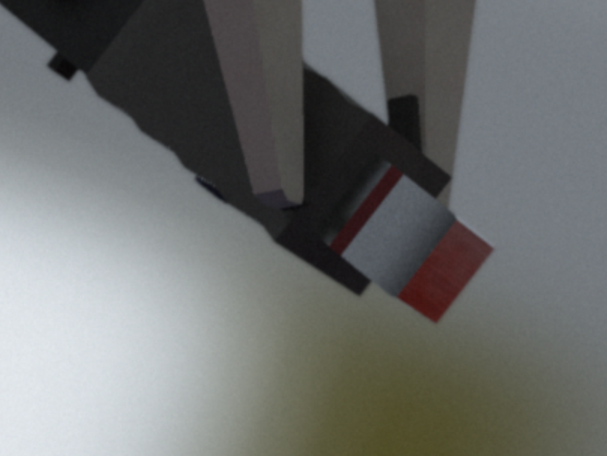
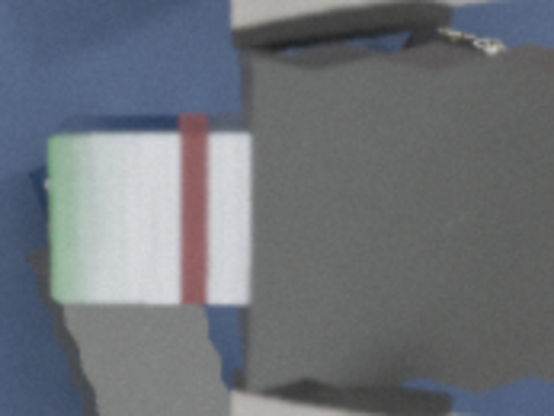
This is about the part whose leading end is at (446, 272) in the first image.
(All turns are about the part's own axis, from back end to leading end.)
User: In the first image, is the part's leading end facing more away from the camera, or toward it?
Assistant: toward
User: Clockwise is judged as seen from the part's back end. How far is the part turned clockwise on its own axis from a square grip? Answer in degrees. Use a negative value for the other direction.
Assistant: -11
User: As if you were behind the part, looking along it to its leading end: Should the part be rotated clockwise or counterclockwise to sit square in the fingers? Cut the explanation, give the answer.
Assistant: clockwise
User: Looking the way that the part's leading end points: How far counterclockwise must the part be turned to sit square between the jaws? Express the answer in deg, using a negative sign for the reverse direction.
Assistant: -11
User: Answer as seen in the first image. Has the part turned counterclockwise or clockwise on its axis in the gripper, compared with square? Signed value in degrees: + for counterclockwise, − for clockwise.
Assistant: -11
